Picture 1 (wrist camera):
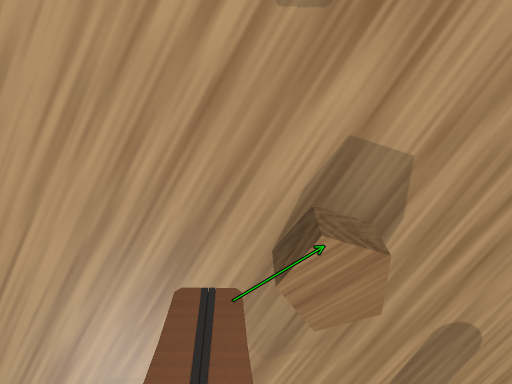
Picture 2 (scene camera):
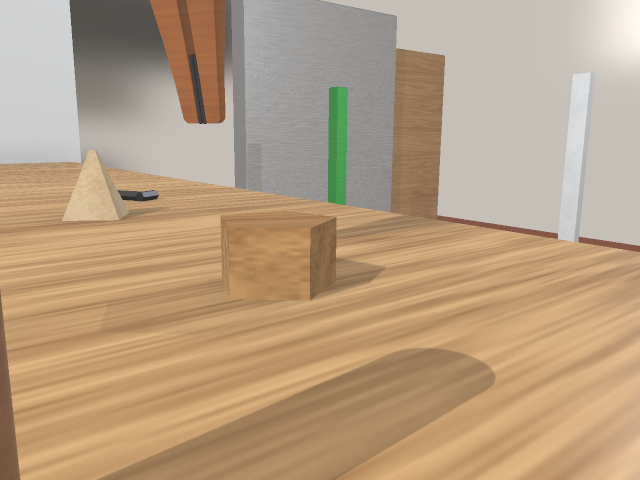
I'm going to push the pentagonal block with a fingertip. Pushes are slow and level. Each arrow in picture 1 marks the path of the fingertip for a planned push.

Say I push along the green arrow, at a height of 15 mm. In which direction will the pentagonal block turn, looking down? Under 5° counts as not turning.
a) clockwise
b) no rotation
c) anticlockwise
a
